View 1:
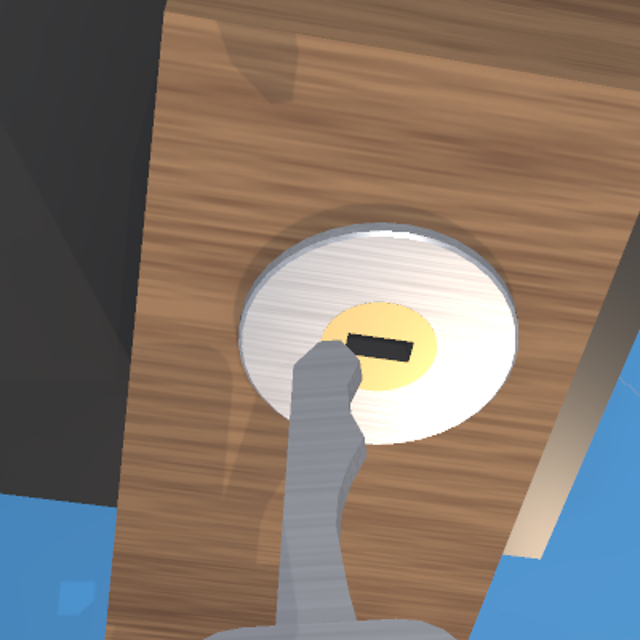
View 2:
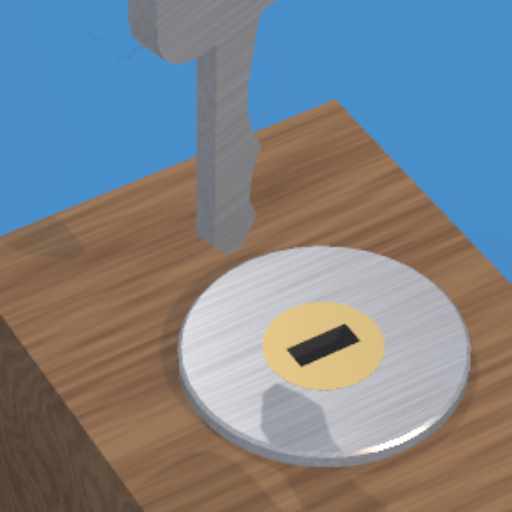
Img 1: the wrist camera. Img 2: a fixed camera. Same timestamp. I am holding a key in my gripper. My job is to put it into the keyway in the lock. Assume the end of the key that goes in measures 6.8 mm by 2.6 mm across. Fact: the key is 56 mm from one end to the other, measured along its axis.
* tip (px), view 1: [331, 350]
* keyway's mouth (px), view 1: [378, 347]
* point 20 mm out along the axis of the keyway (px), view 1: [382, 483]
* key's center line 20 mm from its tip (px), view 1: [326, 514]
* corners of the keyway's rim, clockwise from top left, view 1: [348, 332], [414, 341], [408, 362], [343, 353]
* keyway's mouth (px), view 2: [323, 345]
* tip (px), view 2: [227, 243]
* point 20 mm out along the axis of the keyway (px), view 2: [326, 209]
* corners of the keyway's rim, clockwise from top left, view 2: [286, 349], [345, 323], [360, 341], [301, 367]
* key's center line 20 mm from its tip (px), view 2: [230, 104]
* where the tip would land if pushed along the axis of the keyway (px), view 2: [228, 318]
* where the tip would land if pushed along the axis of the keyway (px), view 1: [333, 278]

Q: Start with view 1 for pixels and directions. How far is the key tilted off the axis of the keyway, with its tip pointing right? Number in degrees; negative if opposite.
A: 1

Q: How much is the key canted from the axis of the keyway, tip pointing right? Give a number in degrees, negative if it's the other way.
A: 1

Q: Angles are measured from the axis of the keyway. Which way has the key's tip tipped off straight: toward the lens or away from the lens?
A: Toward the lens, by 3°.

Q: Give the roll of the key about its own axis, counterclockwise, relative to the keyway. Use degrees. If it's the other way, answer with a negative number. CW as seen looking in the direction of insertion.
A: 17

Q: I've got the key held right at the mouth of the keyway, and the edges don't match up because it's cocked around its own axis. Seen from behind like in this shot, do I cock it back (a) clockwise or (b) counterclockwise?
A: a

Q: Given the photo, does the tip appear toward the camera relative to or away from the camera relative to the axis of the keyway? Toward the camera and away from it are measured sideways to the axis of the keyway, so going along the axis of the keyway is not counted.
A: toward
